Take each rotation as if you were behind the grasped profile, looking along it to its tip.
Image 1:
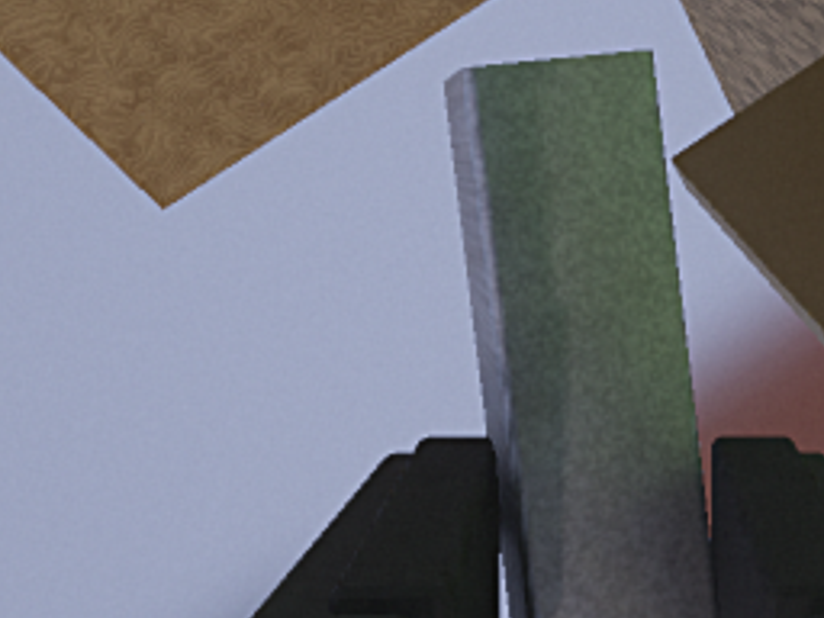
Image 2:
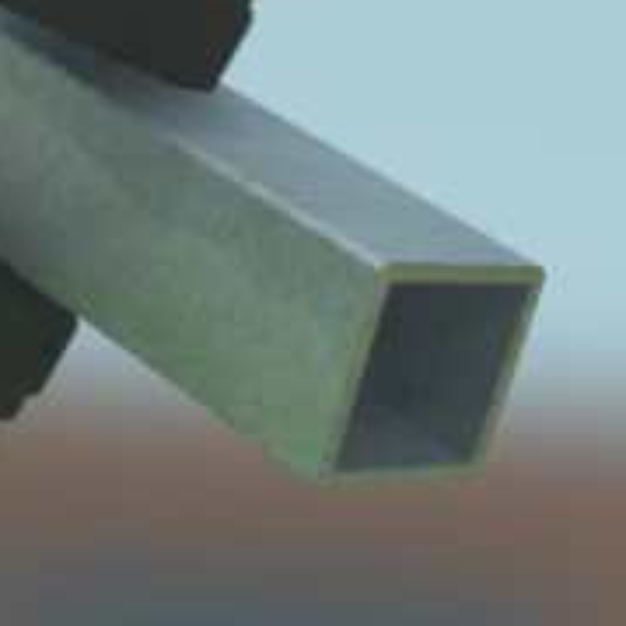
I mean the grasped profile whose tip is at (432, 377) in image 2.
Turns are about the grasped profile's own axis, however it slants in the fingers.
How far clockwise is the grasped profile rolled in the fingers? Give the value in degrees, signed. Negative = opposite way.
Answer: 14
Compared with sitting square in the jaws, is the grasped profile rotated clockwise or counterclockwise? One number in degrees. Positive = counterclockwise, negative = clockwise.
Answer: -14
